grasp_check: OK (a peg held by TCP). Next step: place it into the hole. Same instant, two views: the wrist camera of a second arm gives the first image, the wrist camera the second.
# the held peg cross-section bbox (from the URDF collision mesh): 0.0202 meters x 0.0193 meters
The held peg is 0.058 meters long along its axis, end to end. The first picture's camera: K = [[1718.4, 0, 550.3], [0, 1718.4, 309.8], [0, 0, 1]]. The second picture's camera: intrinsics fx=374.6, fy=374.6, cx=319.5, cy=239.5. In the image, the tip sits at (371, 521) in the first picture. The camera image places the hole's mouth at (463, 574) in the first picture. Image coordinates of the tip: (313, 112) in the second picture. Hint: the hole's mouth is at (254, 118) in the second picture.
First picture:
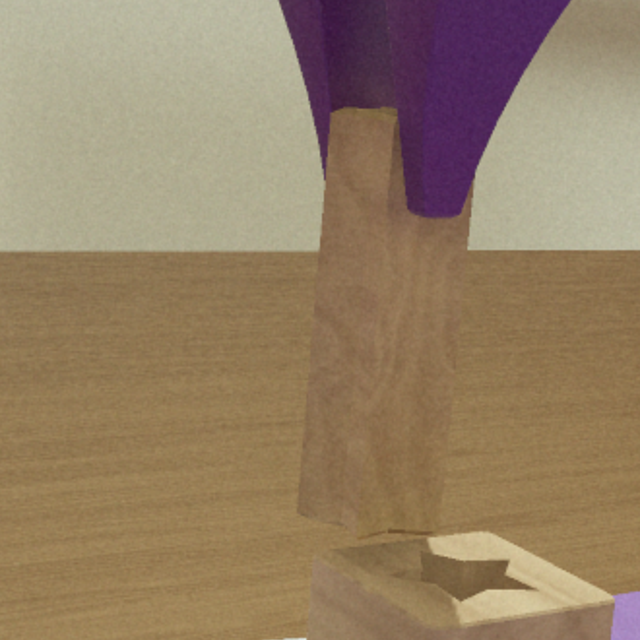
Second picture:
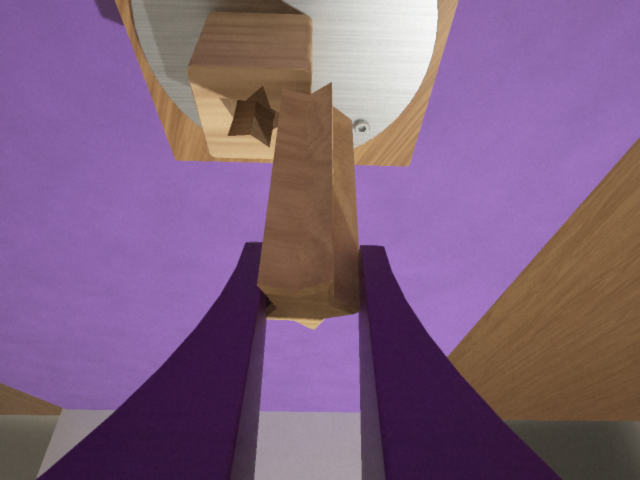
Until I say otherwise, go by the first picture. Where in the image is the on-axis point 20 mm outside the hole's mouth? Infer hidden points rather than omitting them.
(477, 432)
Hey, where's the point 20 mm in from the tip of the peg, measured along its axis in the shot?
(384, 384)
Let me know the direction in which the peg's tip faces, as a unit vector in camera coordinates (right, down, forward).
[-0.11, 0.98, 0.18]
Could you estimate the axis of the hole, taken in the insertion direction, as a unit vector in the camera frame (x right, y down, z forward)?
[-0.11, 0.98, 0.17]
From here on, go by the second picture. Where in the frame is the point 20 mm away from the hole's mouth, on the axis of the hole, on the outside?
(245, 168)
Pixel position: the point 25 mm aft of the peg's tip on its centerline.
(310, 178)
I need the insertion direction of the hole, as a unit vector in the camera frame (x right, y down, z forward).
[0.01, -0.81, 0.58]
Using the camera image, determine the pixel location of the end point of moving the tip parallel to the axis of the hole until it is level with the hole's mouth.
(313, 105)
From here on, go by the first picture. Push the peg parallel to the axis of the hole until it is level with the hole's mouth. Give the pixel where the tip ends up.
(370, 541)
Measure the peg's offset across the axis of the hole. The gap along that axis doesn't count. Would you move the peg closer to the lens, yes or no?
Yes
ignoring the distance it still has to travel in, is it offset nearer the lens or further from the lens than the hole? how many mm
further from the lens, 11.0 mm
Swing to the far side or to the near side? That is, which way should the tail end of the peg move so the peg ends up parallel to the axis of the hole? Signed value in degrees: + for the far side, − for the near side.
1
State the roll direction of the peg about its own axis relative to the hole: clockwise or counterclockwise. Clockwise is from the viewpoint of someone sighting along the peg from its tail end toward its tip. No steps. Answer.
Clockwise
